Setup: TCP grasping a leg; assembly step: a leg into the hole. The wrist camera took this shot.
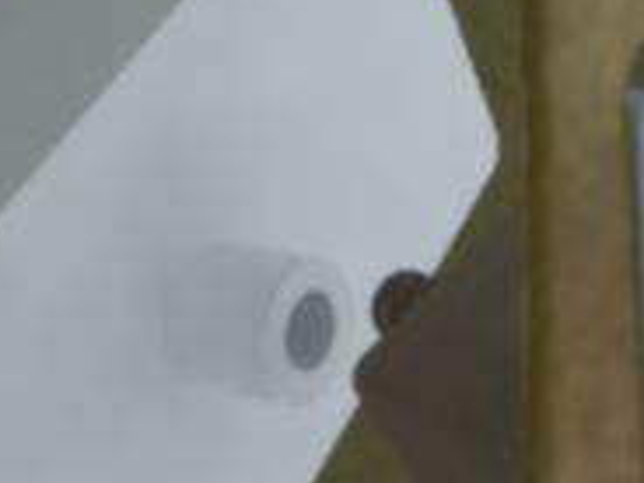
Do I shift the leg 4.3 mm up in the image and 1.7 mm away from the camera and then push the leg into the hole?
Not yet. That move goes the wrong way. Swing the leg's back end 12 deg up in the image and 17 deg away from the camera, pivoting on its tip. Shift the leg 4.3 mm down in the image and 1.7 mm away from the camera. Then guide it straight in.

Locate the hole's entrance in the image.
[311, 331]

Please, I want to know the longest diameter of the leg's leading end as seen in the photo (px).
73 px

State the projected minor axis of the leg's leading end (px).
54 px

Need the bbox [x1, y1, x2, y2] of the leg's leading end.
[368, 268, 427, 337]

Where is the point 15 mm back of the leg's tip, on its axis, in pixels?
[496, 346]

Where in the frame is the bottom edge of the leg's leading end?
[388, 337]

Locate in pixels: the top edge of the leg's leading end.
[409, 268]

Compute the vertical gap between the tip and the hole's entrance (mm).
10.9 mm

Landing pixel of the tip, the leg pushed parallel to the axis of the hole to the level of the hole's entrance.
[308, 290]

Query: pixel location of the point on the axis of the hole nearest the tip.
[400, 344]
